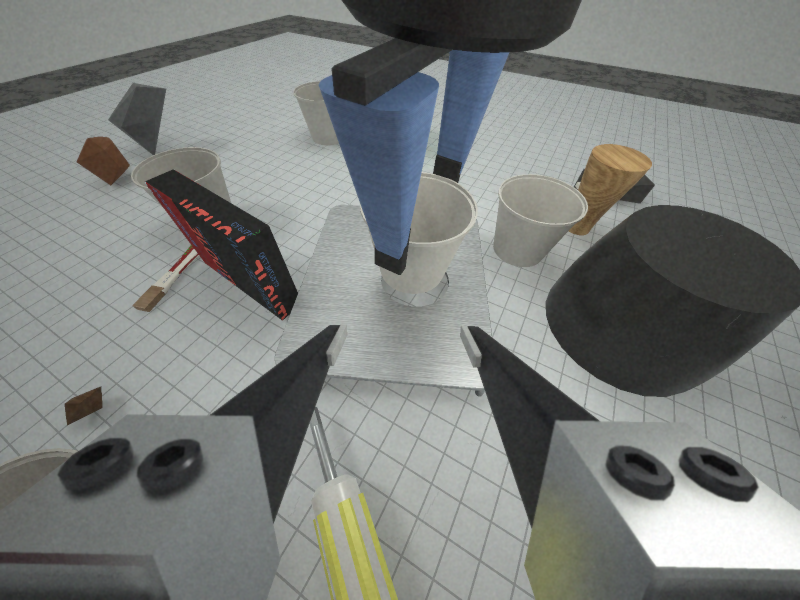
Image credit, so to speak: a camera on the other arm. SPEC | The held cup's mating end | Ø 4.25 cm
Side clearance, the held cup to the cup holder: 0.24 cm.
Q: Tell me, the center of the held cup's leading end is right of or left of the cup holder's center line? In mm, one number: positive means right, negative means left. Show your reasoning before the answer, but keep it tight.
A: Leading end at (412, 269), cup holder at (415, 279)
Gap along the axis ≈ 8.6 mm
Pushed straight in, it lands at (411, 277)
Its miss has a component of 3.8 px left
Scale that way ≈ 1.43 px/mm
Offset = 3.8 / 1.43 = 2.7 mm
Final answer: -2.7
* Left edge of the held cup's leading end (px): (380, 266)
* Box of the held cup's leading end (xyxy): [380, 247, 442, 293]
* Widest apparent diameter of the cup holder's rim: 68 px
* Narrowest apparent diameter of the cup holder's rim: 51 px
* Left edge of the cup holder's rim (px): (381, 276)
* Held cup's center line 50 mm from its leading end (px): (418, 206)
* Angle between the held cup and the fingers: 2°
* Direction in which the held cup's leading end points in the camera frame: [-0.04, 0.59, 0.81]
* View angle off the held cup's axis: 43°
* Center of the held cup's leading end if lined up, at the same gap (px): (415, 270)
